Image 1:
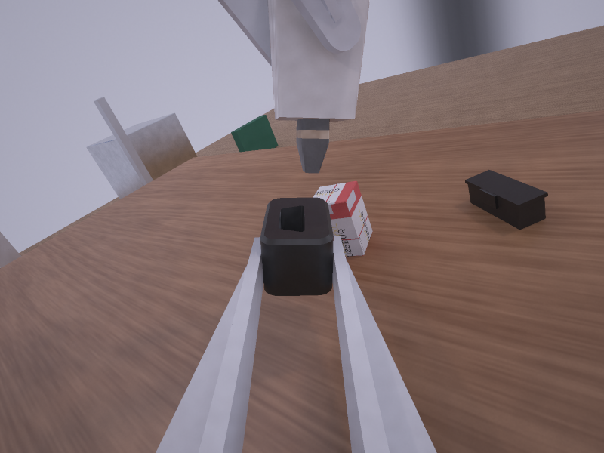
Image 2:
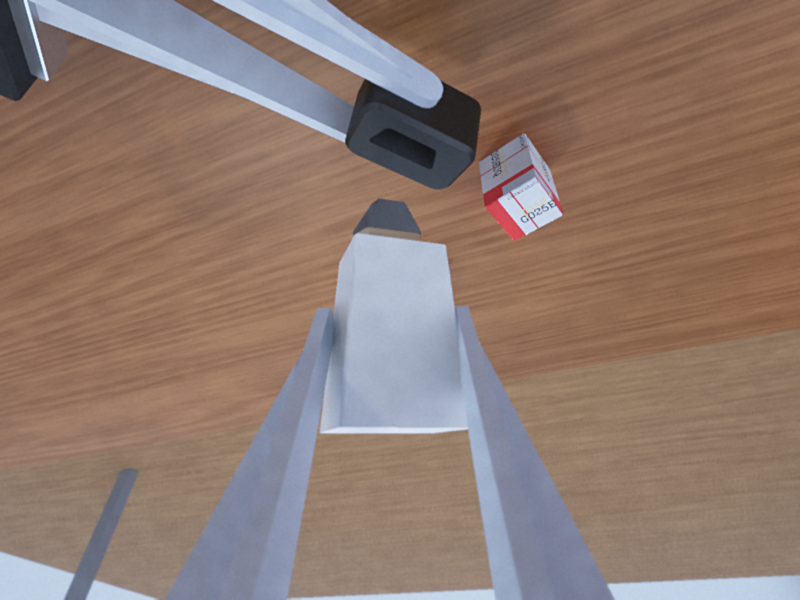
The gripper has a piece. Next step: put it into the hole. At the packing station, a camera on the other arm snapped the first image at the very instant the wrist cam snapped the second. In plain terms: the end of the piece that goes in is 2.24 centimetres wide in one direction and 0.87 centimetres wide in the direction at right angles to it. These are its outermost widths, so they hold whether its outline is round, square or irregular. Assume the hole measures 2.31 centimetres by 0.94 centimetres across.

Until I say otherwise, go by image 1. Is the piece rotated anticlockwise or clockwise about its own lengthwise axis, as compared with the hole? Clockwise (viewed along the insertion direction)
anticlockwise

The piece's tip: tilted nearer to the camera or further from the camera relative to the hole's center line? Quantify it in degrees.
nearer, 12 deg

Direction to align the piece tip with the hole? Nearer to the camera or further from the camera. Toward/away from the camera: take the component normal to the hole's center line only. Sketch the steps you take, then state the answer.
Image 1: tip at (310,171), hole at (292,217)
Image 2: tip at (390,203), hole at (406,147)
Let g be the gap along the axis, d the offset away from image 1's camera, and s the offset to the right in image 1
s ≈ 7.0 mm
In image 1 it looks 16.1 mm out along the axis: 0.91 g + 0.42 d - 0.01 s = 16.1
In image 2 it looks -1.6 mm across the axis (right is positive): 0.95 d - 0.31 s = -1.6
Solving: g = 17.5 mm, d = 0.6 mm
Answer: nearer

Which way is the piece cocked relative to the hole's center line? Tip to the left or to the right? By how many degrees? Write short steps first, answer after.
Tip at (310,171)
30 mm back along its center line: (312,81)
If it were straight, that would be at (309,80)
The difference has a component of 3.4 px to the right
At about 3.07 px/mm, that's 3.4 / 3.07 = 1.1 mm
Its back end leans asin(1.1 / 30) = 2° that way, so its tip points to the left
Answer: left, 2 deg

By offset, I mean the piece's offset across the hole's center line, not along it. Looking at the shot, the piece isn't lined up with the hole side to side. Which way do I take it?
Left
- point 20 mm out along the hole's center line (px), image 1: (290,166)
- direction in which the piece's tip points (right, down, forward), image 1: [-0.02, 0.97, 0.25]
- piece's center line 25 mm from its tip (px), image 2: (390,276)
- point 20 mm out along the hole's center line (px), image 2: (396,198)
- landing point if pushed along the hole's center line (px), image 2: (399,160)
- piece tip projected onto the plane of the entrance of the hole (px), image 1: (310,216)
